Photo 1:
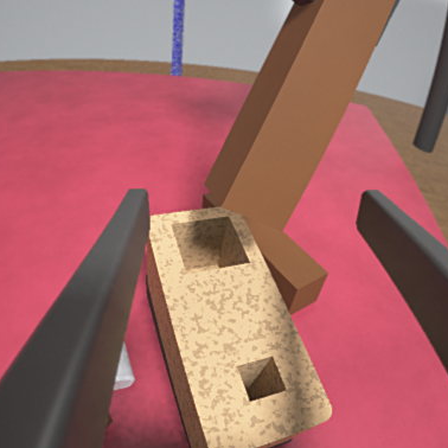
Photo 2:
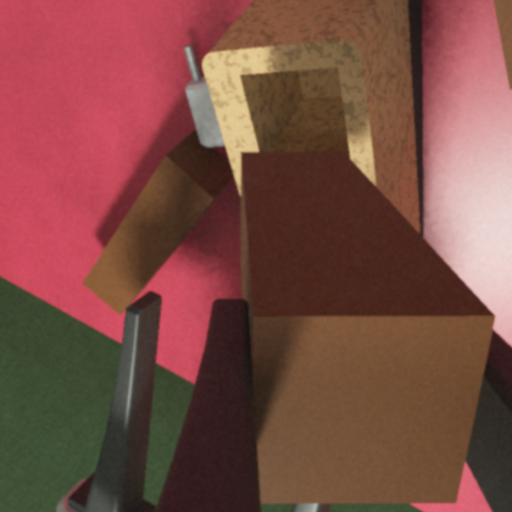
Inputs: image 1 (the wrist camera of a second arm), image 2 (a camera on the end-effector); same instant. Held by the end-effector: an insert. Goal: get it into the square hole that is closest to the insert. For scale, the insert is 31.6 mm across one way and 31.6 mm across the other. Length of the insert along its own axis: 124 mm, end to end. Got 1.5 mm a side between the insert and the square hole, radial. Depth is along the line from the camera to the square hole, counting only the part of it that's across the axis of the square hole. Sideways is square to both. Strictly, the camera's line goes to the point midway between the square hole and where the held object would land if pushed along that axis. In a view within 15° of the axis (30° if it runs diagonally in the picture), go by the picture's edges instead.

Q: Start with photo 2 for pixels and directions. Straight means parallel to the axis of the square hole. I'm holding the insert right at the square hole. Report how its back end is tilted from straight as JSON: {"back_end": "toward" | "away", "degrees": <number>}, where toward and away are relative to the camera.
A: {"back_end": "toward", "degrees": 33}
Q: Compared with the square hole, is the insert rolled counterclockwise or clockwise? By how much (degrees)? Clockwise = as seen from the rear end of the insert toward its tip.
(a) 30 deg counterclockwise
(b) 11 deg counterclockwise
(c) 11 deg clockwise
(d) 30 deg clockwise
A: c
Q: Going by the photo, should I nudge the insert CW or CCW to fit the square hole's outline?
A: Nudge it 11° CCW.
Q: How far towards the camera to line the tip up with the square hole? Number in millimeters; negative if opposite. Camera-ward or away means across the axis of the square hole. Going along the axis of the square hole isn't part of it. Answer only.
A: 2.2
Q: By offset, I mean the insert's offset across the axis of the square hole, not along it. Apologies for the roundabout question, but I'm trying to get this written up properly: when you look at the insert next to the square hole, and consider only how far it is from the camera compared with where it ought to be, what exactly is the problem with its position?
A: It's too far from the camera
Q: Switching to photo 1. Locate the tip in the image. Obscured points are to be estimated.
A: (241, 206)
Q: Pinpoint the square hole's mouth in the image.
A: (209, 243)
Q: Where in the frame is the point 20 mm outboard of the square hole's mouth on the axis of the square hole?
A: (214, 217)
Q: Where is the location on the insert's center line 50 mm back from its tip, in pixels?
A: (291, 109)
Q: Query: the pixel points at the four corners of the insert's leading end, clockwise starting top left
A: (203, 184), (257, 206), (282, 231), (221, 206)
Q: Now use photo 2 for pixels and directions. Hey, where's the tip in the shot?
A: (290, 202)
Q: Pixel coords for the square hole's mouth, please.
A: (296, 119)
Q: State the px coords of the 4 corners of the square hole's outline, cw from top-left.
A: (239, 74), (337, 67), (351, 163), (262, 163)
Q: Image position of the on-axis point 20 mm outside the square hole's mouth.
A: (276, 152)
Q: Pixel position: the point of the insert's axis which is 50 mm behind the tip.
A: (306, 252)
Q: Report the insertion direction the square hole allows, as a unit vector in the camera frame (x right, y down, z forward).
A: [0.39, -0.74, 0.54]
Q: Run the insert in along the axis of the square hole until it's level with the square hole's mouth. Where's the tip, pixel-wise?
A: (323, 142)
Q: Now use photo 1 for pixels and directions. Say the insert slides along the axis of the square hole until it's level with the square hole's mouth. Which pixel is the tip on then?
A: (229, 253)
